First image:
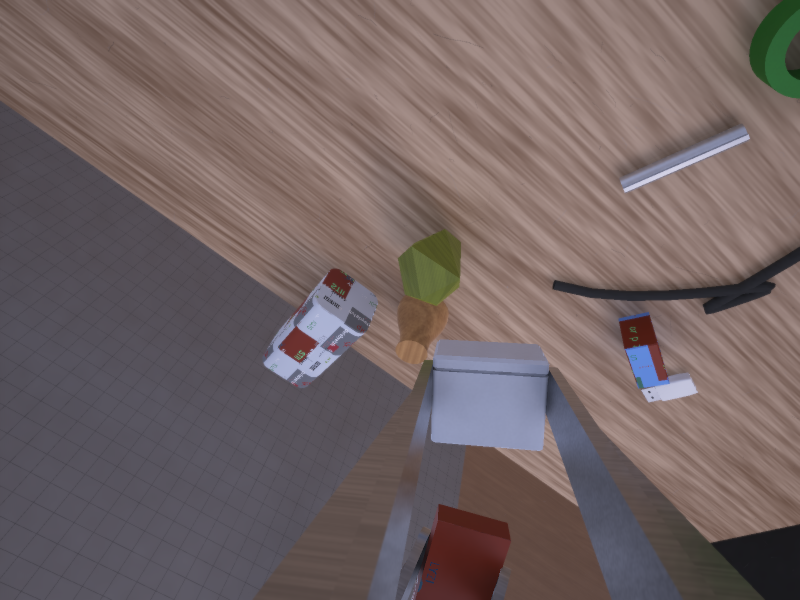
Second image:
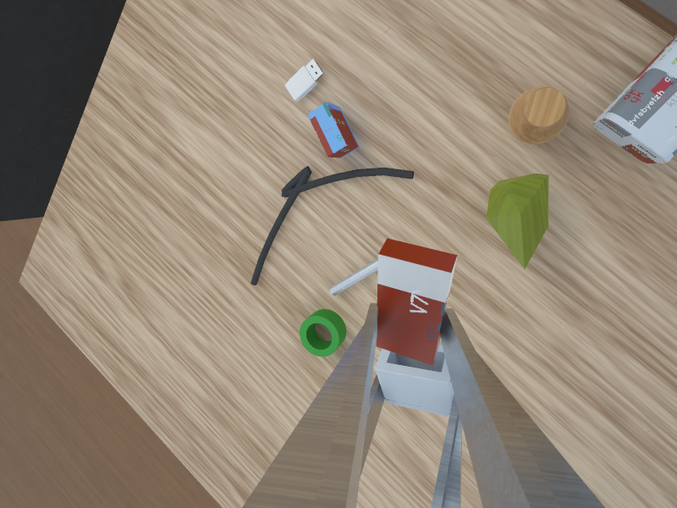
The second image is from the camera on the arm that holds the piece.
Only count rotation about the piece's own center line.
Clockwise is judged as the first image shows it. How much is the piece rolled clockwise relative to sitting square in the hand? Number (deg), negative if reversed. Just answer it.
-16
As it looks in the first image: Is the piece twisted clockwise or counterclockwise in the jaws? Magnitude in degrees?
Counterclockwise, 16°
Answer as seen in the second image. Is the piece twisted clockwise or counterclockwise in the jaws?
Clockwise
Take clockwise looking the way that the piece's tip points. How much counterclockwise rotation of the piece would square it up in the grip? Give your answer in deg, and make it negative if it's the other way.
16
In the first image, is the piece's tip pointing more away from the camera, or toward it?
Toward
